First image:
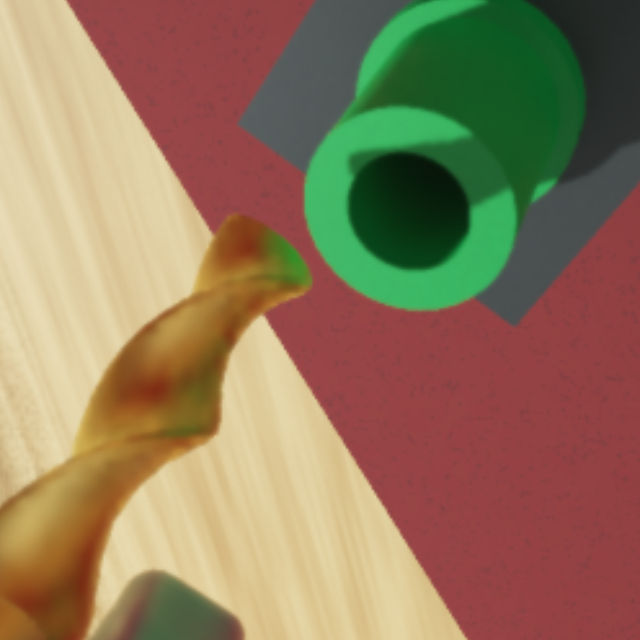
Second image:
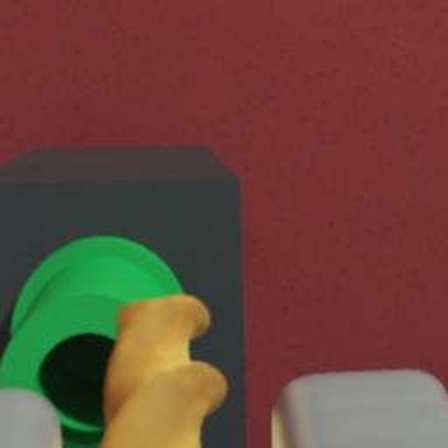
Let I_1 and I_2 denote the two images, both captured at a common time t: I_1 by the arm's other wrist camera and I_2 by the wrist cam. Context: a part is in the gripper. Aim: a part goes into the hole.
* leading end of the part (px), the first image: [269, 253]
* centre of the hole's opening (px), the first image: [408, 212]
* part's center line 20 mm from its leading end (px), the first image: [187, 366]
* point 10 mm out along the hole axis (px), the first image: [380, 262]
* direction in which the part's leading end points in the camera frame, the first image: [0.22, -0.54, 0.81]
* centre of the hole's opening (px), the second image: [88, 388]
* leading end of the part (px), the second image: [162, 320]
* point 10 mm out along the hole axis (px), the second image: [81, 418]
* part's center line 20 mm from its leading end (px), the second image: [164, 375]
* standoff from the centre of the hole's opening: 6 mm
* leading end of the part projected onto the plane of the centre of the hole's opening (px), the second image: [161, 308]
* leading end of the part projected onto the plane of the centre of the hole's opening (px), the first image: [290, 223]
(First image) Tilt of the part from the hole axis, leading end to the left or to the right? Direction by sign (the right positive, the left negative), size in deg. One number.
0
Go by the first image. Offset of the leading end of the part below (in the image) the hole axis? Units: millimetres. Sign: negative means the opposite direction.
+2
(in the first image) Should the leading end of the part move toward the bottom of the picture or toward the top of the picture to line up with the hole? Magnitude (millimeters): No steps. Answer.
2 mm up
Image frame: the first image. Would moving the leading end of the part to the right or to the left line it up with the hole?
right
